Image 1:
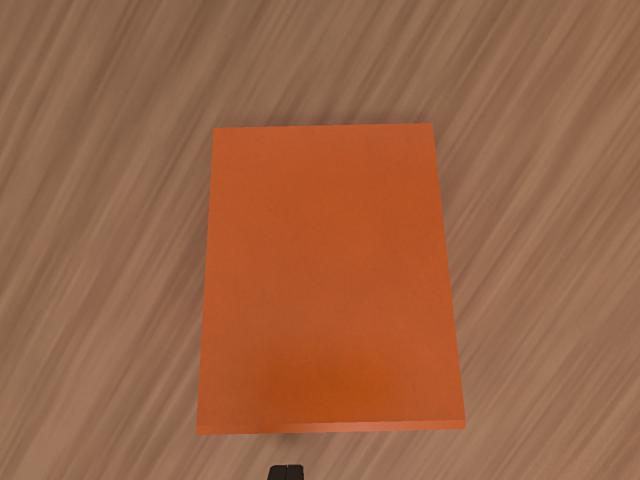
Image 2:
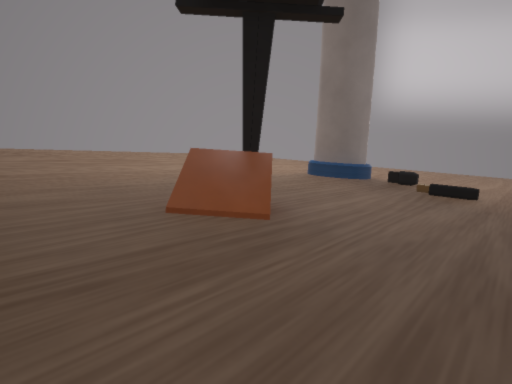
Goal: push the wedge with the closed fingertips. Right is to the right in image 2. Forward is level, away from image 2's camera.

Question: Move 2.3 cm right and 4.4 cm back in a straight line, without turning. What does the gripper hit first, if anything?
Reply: The wedge
